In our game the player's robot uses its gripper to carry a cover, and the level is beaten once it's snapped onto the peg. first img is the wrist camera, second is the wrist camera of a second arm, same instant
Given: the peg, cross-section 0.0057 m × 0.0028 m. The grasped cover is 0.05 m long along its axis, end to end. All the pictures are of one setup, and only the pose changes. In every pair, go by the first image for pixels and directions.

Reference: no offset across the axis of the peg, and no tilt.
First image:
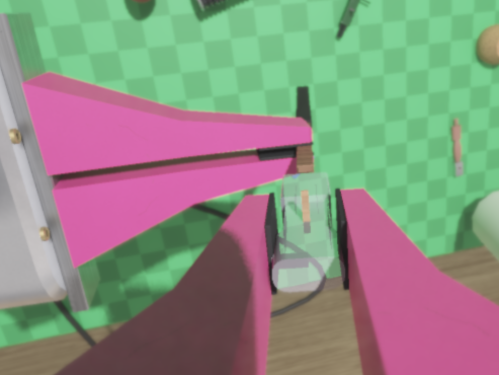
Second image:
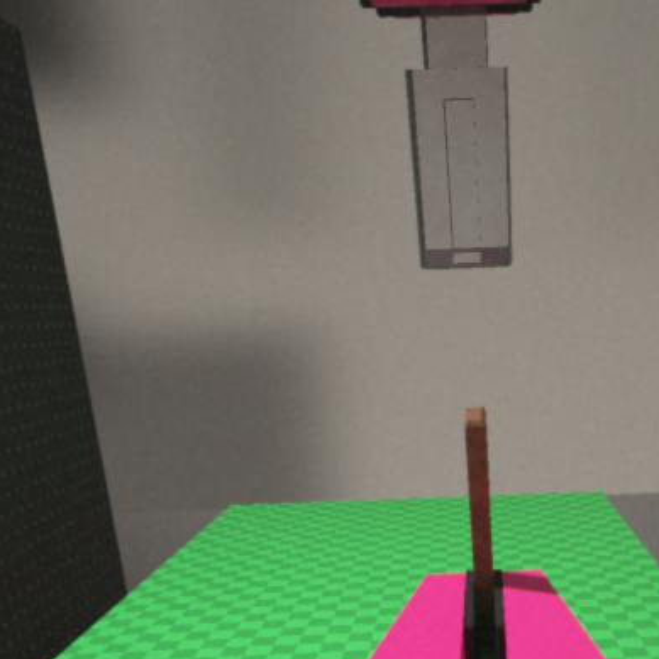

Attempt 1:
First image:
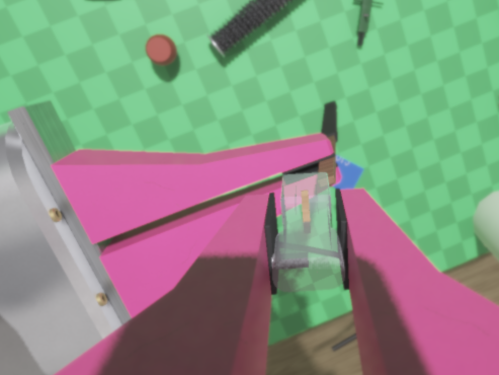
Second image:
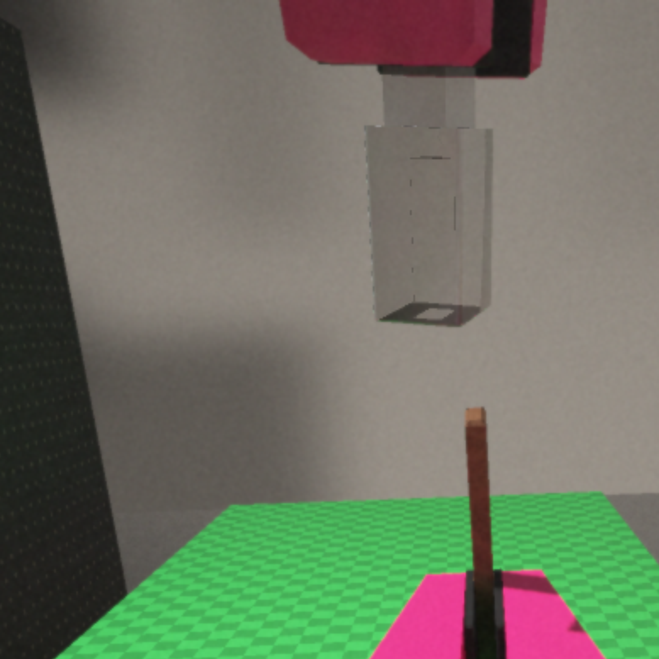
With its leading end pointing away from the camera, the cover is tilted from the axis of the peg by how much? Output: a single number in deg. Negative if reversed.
-2

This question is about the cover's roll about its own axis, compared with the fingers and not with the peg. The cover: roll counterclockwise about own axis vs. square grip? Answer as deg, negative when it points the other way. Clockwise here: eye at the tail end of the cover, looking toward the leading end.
0

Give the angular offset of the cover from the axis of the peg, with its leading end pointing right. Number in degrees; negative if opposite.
-4

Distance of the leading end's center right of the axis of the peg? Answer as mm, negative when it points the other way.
-6.1

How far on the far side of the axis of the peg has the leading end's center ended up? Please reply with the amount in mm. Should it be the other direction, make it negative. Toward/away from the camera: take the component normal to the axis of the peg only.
-1.5

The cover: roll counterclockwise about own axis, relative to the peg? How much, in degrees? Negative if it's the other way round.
-15

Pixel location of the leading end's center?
(306, 189)

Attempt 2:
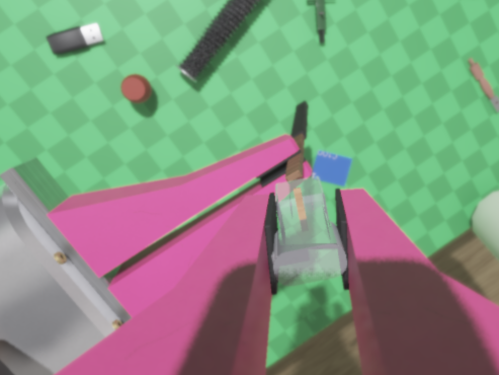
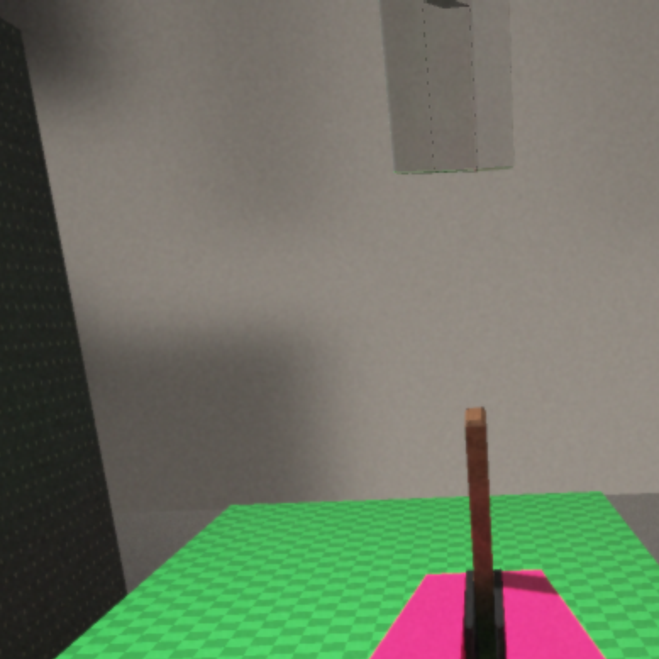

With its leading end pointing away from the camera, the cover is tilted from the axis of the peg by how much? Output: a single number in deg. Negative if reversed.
3

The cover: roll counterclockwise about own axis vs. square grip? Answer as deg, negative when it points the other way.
7

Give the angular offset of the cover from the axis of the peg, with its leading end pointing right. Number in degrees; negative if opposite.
-3

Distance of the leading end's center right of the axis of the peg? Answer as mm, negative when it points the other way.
2.7

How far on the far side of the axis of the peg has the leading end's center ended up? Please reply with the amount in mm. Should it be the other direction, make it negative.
-2.9

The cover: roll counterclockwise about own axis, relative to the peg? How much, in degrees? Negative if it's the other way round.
-20

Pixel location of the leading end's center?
(300, 195)

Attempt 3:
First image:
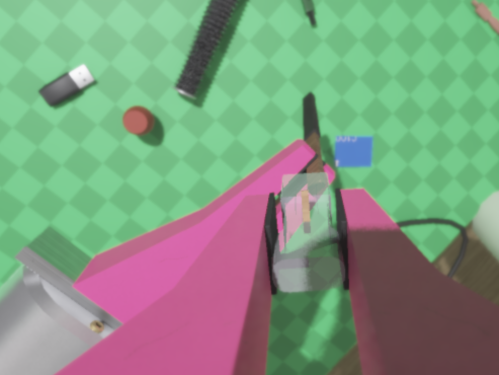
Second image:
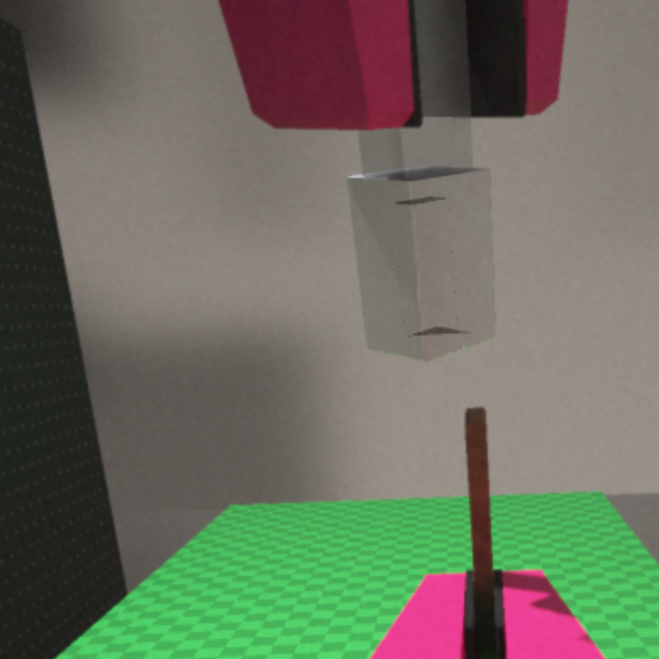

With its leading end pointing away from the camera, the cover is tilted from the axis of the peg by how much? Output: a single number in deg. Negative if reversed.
0

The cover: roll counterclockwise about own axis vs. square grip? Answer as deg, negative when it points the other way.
0

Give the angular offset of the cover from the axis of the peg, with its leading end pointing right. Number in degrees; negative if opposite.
0

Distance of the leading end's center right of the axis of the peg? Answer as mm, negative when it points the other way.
-3.3

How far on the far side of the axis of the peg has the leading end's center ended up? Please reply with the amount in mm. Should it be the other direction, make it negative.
-3.5

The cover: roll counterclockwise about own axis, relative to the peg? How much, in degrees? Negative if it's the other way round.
-41

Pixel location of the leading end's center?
(306, 189)

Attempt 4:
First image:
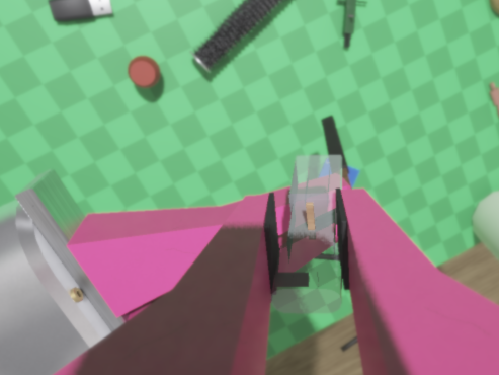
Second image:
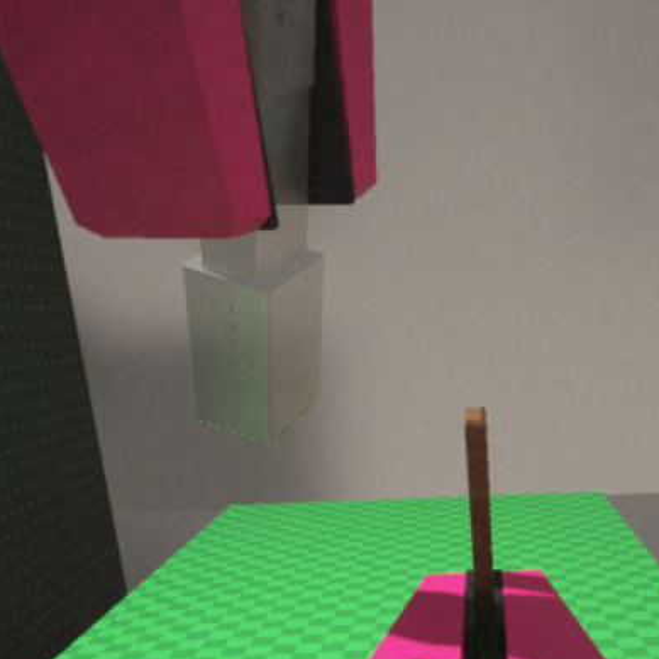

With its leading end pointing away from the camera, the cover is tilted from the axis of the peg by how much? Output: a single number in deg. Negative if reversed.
-14

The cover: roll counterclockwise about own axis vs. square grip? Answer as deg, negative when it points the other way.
1

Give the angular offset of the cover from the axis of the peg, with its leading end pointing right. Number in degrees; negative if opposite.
8

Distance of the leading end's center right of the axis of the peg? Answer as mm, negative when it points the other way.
-7.0

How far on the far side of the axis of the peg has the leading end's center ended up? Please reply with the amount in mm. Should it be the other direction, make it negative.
-25.8

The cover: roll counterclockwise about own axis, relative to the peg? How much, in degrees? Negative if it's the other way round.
-19

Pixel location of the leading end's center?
(319, 169)

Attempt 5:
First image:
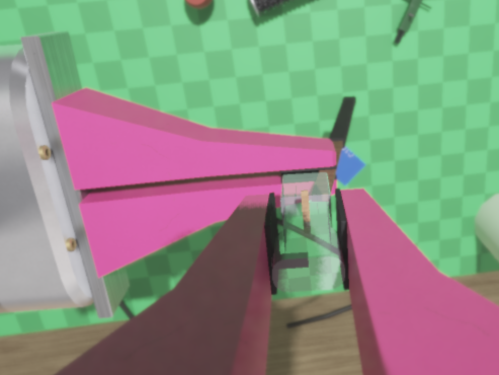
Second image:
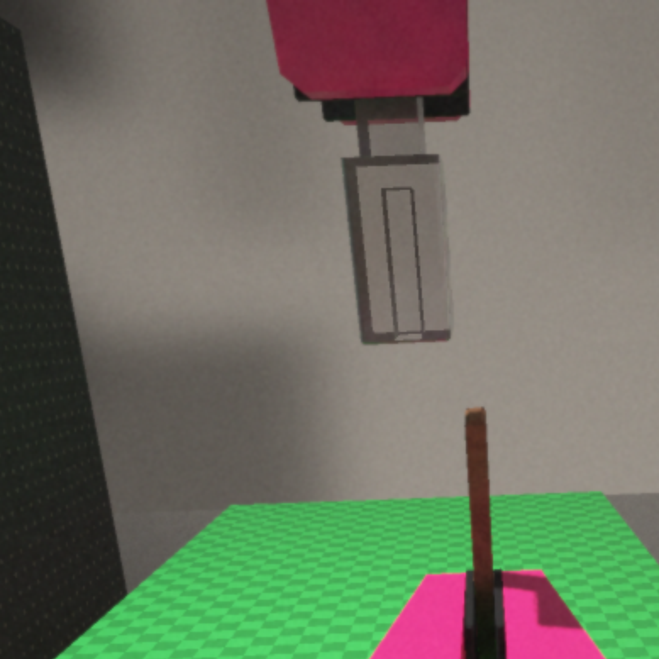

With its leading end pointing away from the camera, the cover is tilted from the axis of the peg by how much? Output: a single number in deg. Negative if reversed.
3

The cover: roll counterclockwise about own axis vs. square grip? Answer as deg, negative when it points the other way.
0

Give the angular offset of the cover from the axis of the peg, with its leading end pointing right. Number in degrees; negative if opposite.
-8

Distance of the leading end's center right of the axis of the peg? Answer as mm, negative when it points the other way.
-4.9

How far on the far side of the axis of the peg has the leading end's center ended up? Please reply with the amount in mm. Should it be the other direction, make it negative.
-5.8

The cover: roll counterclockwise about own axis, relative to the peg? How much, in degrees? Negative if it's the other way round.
0

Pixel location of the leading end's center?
(306, 189)
